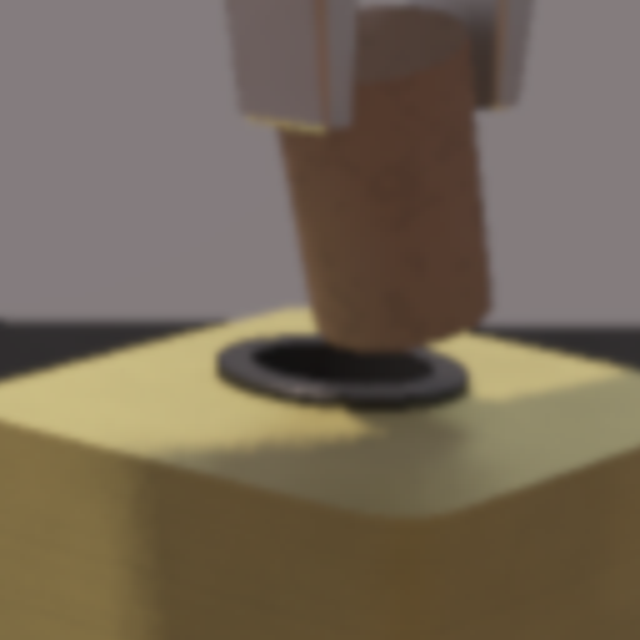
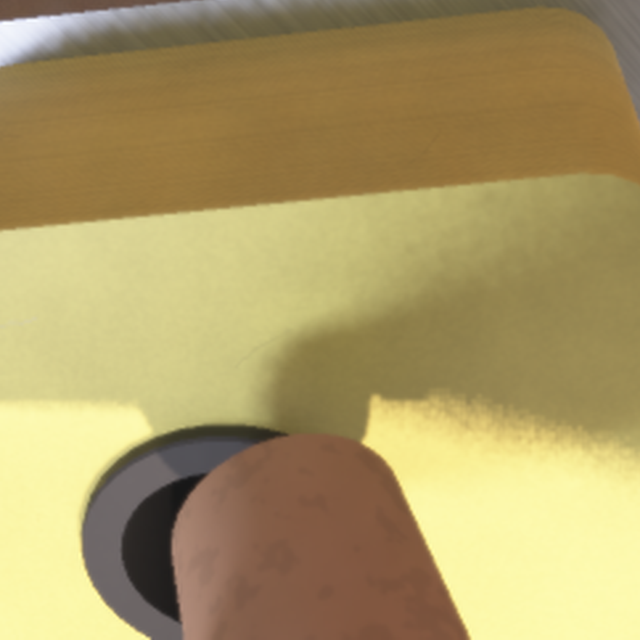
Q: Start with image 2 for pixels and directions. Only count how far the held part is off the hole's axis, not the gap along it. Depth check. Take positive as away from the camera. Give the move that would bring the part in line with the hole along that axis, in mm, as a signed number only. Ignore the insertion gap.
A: +19.7

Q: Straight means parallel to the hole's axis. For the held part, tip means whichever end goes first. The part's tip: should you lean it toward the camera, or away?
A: toward

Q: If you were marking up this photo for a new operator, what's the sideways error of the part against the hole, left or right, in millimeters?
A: Right, 6.7 mm

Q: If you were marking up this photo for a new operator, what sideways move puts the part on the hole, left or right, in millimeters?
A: Left, 6.7 mm

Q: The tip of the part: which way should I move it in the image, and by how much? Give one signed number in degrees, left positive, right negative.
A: -16°

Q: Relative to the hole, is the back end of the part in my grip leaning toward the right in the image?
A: Yes

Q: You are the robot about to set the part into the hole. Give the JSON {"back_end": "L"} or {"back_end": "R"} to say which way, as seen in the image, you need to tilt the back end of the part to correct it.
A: {"back_end": "L"}
